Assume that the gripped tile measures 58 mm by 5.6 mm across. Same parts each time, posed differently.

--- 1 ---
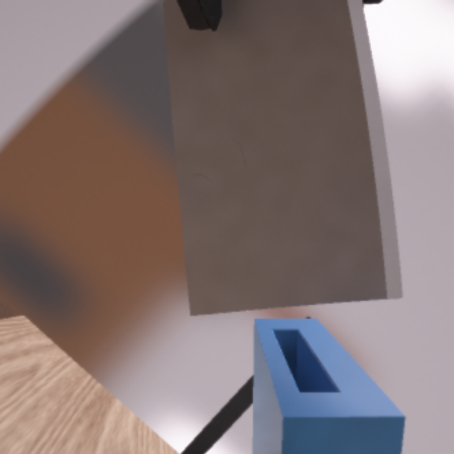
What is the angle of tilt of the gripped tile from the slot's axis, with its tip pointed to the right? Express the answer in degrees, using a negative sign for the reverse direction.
6.3

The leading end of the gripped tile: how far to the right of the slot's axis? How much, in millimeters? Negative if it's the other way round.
-4

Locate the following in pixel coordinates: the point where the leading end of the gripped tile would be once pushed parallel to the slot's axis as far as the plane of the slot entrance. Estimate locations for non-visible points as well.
(281, 351)

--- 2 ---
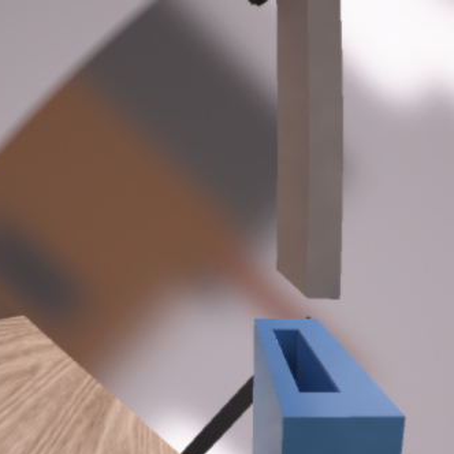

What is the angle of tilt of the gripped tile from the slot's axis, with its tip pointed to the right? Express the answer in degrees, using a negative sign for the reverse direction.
0.0

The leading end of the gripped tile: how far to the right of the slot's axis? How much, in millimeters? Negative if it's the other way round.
0

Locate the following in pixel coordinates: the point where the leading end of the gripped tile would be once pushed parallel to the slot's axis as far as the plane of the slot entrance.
(299, 353)

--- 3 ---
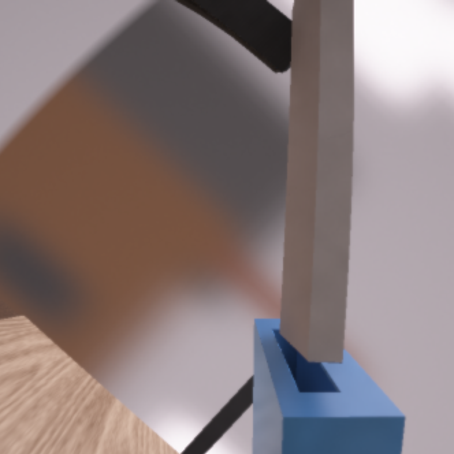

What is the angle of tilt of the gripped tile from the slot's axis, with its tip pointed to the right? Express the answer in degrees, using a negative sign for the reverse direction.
-1.7

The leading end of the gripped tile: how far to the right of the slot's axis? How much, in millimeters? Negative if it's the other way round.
1

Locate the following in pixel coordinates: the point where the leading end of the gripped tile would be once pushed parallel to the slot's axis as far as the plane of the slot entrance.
(302, 361)
